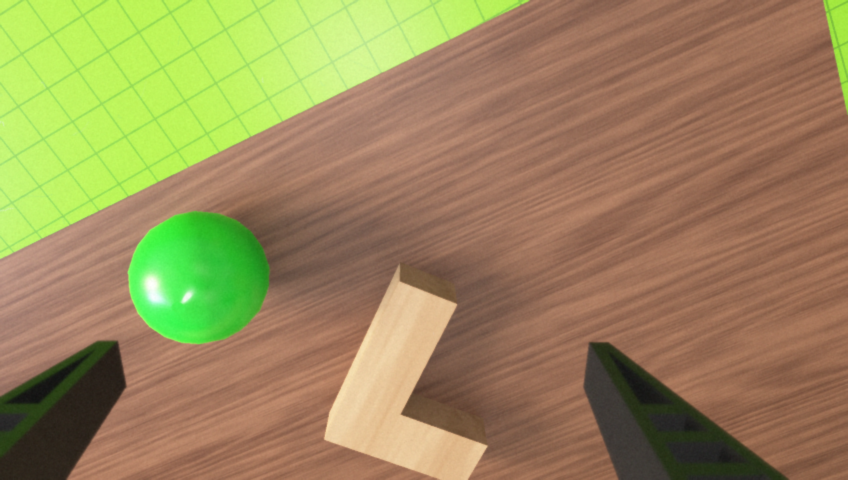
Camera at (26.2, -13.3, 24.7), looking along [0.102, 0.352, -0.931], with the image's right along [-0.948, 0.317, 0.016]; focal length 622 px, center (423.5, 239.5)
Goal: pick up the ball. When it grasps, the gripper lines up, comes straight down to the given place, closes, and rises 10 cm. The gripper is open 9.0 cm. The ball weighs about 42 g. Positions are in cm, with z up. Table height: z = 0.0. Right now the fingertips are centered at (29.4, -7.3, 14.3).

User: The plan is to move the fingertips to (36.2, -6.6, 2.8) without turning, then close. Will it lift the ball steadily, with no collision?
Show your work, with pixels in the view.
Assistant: Open fingertips: (103, 262) and (340, 263)
Their height above the table: 2.8 cm
Way in: clear.
The fingers overlap it by 2.3 cm from their tips.
Width at the pads: 4.9 cm
Once gripped, the pads press on it about 15° from head-on.
Weight: about 42 g
Center of mass: (201, 277), 0.7 cm horizontally from the middle of where it's gripped
The pads can hold that.
Answer: Yes.

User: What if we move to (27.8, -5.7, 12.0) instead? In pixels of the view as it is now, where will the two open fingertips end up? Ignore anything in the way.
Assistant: (263, 344) and (644, 346)

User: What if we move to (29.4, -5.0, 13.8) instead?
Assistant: (187, 439) and (604, 439)
